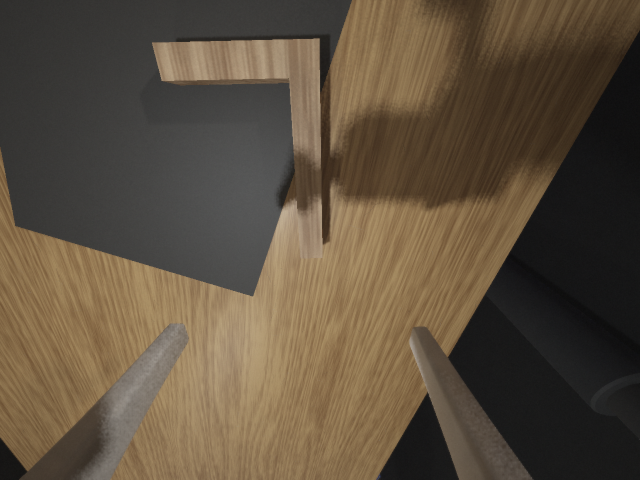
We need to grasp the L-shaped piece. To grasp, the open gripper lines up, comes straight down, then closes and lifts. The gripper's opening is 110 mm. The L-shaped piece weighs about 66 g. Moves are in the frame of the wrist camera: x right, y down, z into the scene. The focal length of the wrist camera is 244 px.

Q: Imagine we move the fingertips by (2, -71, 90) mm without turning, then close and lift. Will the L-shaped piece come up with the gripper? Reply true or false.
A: true
